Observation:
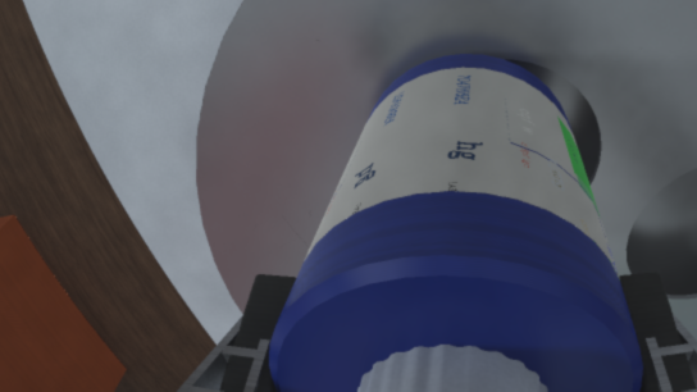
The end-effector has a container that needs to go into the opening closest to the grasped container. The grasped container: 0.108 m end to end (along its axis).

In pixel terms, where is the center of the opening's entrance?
x=499, y=156
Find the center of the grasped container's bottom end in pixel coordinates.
x=468, y=150
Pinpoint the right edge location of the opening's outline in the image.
x=601, y=149
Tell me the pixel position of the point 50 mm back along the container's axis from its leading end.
x=462, y=248
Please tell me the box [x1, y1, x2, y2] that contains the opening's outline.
[395, 59, 600, 237]
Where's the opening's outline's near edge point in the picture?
x=495, y=59
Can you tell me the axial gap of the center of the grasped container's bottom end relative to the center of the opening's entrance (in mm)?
2 mm
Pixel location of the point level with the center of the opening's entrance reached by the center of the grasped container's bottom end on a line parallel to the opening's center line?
x=468, y=147
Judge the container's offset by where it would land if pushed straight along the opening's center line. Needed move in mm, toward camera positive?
-4 mm
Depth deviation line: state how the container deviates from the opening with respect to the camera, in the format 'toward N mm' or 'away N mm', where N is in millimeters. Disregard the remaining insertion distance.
toward 4 mm
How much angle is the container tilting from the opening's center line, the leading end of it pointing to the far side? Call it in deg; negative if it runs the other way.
2.8
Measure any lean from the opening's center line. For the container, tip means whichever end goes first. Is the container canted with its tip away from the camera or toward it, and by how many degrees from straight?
Tip away from the camera, 2.8°
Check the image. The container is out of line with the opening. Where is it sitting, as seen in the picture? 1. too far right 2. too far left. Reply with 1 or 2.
2
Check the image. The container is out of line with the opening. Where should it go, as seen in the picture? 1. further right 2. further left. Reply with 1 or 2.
1
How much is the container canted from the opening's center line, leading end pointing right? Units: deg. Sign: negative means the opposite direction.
1.3
